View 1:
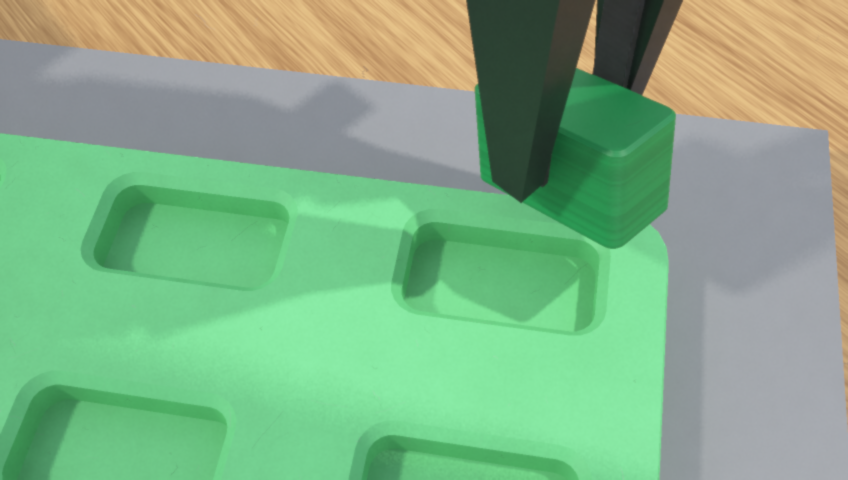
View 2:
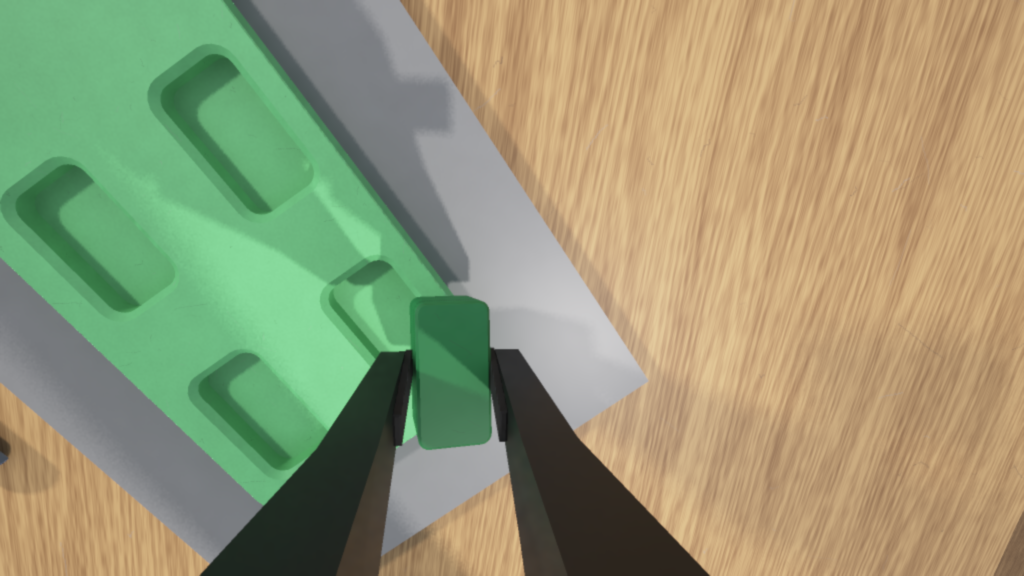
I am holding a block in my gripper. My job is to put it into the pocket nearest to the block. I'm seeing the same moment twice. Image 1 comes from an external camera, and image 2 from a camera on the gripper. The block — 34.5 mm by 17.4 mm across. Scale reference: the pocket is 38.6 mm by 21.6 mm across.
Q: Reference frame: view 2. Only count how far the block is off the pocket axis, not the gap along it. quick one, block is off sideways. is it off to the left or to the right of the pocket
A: to the right
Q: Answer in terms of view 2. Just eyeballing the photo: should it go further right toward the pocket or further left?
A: It should go further left.
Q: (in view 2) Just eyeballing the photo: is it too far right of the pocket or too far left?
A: It's too far right.
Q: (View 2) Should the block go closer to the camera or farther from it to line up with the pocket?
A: Closer
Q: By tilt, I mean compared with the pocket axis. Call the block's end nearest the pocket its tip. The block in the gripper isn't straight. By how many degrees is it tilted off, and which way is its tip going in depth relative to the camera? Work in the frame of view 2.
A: 14°, tip away from the camera
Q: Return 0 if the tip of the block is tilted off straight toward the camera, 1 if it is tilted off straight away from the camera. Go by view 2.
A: 1
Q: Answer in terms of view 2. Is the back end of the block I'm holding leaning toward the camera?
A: Yes.
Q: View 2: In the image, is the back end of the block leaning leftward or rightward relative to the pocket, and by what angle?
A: Rightward, 5°
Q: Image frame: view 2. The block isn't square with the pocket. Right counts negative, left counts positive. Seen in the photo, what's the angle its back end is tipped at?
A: -5°
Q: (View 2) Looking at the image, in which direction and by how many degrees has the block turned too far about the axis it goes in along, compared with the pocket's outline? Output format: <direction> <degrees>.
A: clockwise 35
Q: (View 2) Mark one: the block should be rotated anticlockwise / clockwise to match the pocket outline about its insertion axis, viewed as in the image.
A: anticlockwise
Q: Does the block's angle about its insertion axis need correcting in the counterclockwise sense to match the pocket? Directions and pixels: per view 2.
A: Yes.
